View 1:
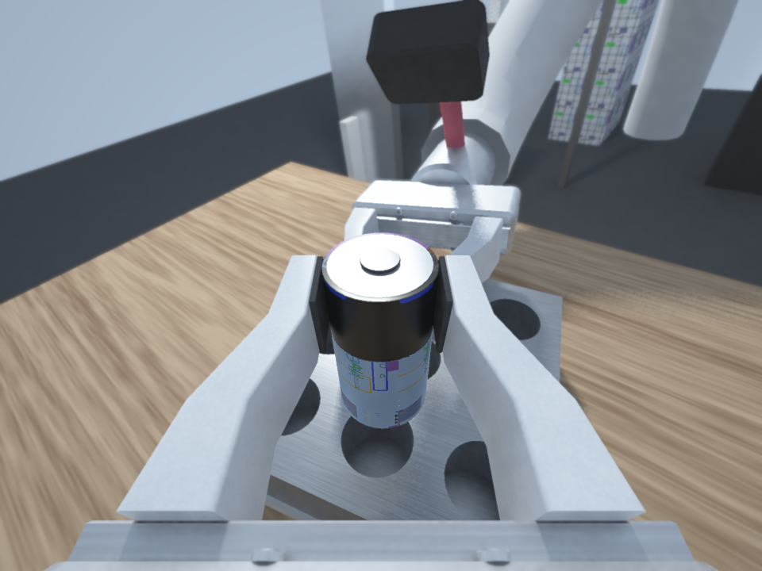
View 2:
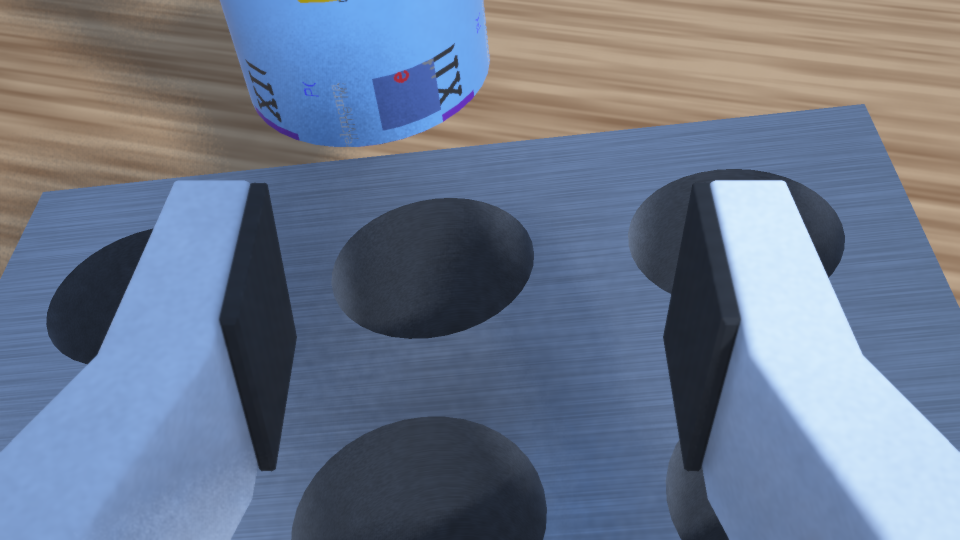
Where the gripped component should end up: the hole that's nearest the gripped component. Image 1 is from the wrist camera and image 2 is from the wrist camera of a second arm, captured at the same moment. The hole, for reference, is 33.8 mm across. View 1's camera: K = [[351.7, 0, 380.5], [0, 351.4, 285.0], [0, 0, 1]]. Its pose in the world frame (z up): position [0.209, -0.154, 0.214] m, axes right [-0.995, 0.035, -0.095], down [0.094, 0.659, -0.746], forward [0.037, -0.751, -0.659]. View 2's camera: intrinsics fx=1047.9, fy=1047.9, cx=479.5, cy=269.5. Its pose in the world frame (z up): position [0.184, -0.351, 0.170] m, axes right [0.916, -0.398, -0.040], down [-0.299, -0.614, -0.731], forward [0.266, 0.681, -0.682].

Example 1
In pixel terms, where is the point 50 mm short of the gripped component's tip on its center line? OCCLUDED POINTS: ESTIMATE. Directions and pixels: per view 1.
[380, 291]
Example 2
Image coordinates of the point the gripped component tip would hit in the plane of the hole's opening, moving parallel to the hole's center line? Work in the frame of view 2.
[419, 278]
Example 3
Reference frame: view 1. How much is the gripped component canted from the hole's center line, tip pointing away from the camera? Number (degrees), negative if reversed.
-4
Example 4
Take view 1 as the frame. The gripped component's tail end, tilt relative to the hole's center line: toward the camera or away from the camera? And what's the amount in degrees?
away, 4 degrees
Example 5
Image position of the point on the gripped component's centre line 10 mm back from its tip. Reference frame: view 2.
[356, 8]
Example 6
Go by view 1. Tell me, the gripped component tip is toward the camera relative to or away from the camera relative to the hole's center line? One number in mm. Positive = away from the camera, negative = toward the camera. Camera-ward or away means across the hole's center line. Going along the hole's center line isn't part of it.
2.4
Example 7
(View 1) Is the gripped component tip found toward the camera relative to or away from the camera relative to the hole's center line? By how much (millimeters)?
away, 2.4 mm
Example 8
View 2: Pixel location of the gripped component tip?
[370, 71]
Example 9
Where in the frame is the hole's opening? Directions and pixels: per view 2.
[432, 263]
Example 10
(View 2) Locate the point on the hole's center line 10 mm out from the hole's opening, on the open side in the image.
[421, 217]
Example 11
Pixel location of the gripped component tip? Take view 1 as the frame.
[383, 389]
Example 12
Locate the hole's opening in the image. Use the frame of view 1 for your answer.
[377, 438]
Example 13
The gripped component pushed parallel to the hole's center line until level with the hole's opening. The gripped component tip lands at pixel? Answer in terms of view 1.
[383, 433]
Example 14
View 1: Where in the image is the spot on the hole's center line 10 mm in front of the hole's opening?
[377, 428]
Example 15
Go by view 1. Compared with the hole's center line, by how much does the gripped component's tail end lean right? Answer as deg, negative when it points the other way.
-1
